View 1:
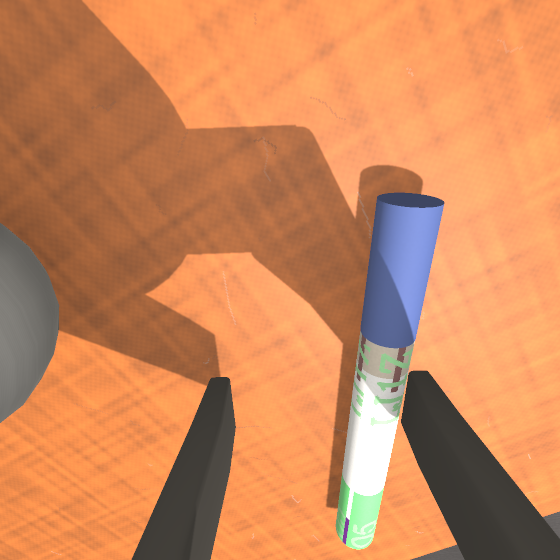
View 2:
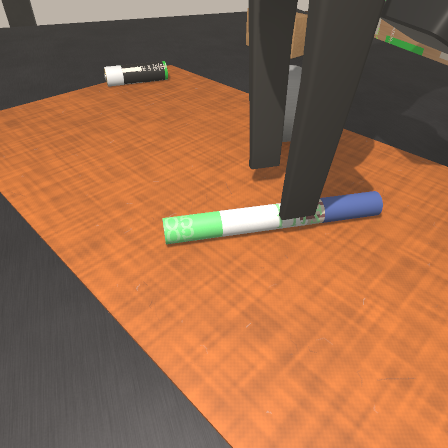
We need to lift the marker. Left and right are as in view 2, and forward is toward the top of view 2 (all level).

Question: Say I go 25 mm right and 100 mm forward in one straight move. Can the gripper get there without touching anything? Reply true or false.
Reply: false
